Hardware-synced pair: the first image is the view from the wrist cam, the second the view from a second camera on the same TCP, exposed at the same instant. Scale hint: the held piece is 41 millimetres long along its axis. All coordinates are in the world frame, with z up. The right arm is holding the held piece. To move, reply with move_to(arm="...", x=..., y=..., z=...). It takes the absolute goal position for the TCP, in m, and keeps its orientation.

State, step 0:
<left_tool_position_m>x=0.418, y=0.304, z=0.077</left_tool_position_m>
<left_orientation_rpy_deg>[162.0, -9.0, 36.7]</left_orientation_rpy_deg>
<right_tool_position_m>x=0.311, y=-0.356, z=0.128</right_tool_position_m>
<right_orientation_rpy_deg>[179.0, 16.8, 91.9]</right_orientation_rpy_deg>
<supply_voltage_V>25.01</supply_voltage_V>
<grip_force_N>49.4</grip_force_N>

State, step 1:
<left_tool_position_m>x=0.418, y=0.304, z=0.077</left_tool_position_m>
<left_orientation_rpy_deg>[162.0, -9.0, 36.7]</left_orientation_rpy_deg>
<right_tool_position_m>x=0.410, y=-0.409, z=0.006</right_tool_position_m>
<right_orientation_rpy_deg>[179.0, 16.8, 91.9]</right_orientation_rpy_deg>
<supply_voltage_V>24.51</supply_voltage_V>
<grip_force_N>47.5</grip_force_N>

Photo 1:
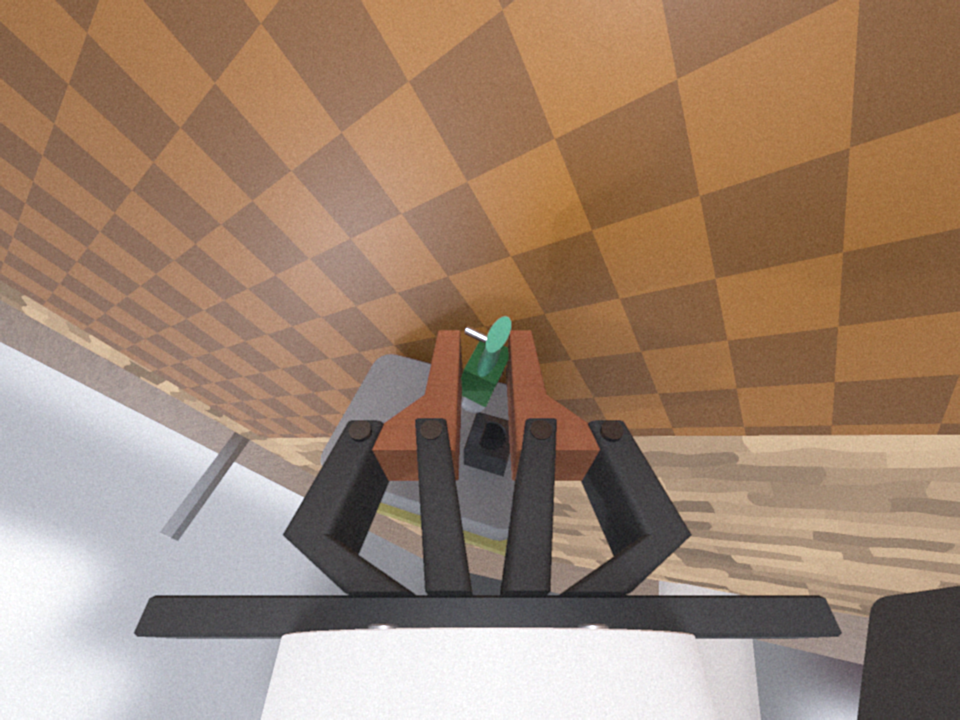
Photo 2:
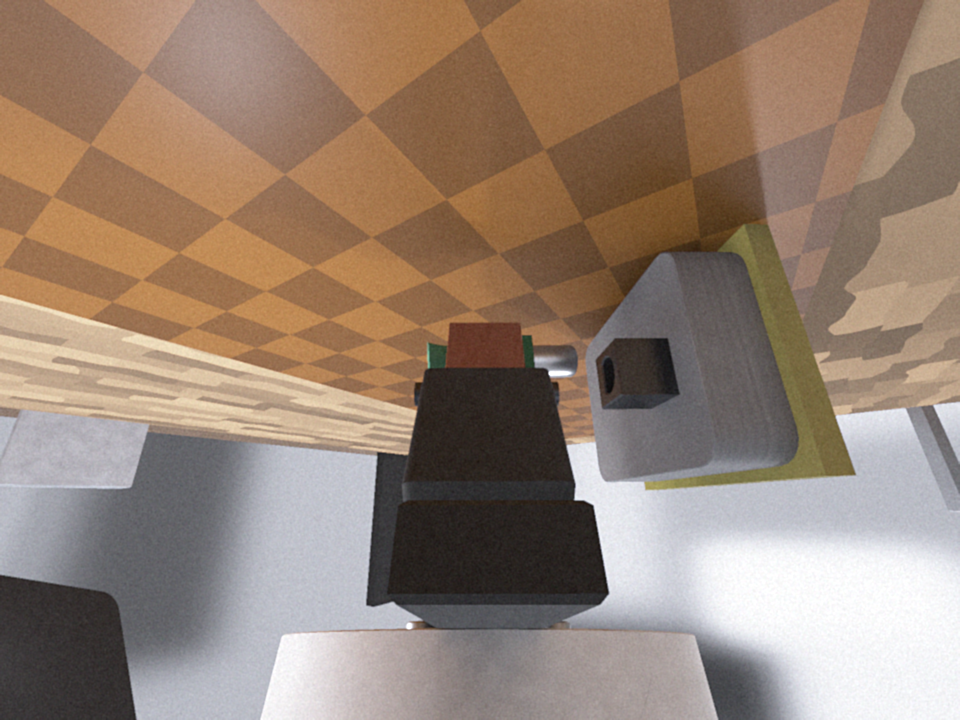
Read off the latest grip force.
47.5 N

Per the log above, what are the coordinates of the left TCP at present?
x=0.418, y=0.304, z=0.077
